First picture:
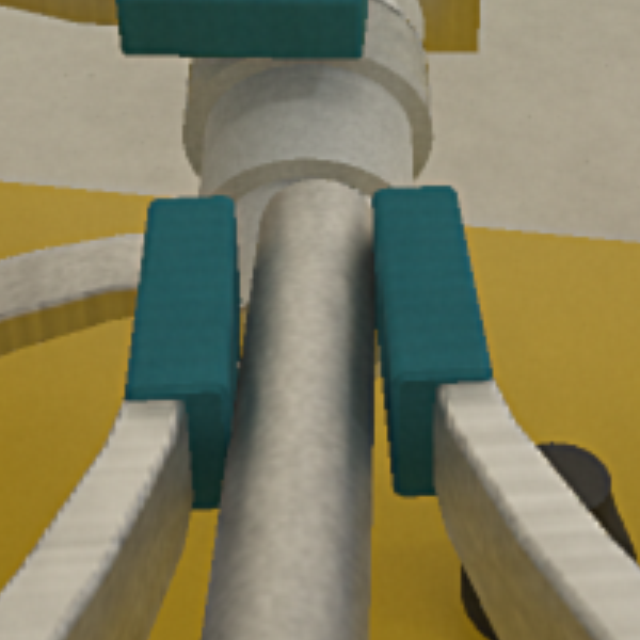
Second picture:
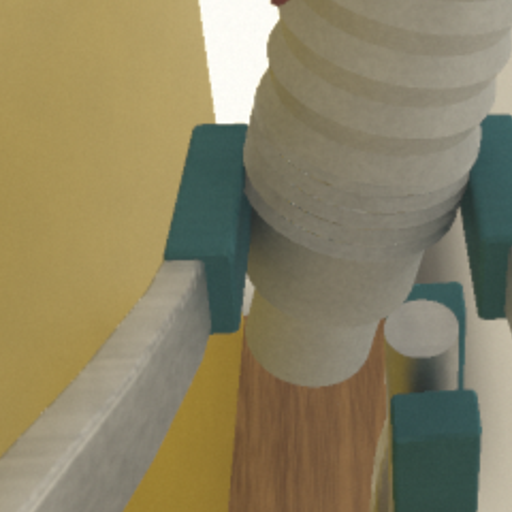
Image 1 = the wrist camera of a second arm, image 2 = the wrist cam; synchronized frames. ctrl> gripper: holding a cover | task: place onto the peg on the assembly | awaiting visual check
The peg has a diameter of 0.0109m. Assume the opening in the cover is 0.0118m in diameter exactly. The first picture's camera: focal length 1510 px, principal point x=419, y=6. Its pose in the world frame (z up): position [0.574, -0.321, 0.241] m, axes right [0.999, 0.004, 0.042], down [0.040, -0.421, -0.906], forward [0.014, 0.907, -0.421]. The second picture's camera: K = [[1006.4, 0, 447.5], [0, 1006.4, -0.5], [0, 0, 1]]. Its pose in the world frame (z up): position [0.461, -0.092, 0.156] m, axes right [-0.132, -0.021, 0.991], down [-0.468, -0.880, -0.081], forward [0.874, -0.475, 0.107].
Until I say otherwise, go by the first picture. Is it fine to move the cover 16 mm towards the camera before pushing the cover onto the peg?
No. Tilt the cover's tail end 3° right and 14° away from the camera, pivoting on its leading end. Then make that move, and push it straight on.
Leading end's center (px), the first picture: x=303, y=352
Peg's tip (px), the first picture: x=318, y=229
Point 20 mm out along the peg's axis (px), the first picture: x=327, y=118
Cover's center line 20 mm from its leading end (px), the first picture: x=307, y=199
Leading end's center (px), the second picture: x=308, y=335
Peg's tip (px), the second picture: x=421, y=327
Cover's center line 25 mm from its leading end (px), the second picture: x=345, y=203
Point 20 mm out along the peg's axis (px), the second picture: x=420, y=222
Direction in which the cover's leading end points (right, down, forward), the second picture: [-0.25, 0.84, 0.48]
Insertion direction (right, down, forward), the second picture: [-0.01, 0.87, 0.49]
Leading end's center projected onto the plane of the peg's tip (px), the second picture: x=309, y=346
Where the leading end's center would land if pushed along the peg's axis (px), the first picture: x=302, y=366
